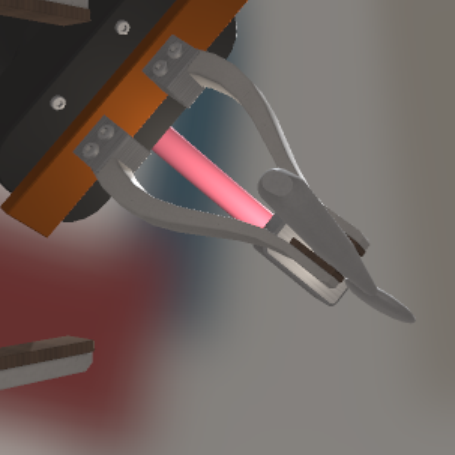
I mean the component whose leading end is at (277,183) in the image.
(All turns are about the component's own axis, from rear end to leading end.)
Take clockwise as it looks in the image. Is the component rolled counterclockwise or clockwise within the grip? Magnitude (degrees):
Counterclockwise, 10°
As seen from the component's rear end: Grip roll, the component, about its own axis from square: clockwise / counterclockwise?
Clockwise
